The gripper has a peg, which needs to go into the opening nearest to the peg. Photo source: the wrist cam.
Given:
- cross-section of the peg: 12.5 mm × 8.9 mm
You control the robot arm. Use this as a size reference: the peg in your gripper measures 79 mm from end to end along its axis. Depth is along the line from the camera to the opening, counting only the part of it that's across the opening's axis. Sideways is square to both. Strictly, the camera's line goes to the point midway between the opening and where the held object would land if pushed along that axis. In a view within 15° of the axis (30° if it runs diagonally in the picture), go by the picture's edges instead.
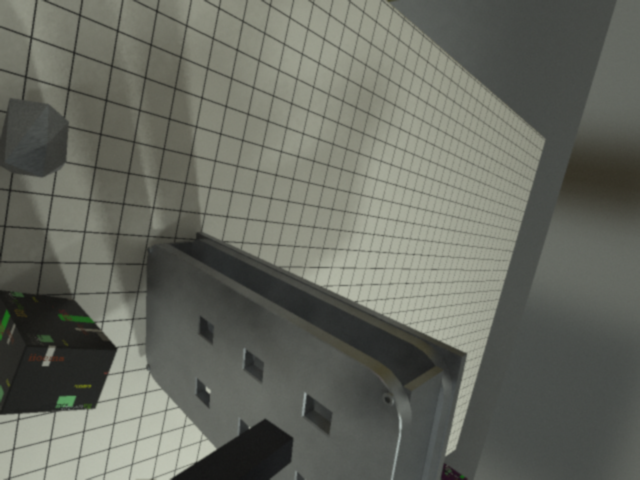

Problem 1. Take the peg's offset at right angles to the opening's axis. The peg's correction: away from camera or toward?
Away from the camera.

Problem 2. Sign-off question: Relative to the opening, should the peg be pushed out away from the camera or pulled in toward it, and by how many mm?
Out away from the camera, 2.0 mm

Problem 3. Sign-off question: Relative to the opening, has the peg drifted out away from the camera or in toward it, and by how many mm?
In toward the camera, 2.0 mm

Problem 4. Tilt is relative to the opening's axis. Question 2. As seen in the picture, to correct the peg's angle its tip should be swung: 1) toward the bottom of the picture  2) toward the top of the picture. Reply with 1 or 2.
1

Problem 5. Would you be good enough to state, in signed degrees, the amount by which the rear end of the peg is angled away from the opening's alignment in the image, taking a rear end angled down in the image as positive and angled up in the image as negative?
+5°

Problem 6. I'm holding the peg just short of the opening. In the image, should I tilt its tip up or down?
Down

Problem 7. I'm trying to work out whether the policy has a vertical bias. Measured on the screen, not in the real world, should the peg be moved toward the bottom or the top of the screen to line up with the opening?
Top

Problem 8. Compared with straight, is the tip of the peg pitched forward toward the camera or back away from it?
The tip is pitched back away from the camera.
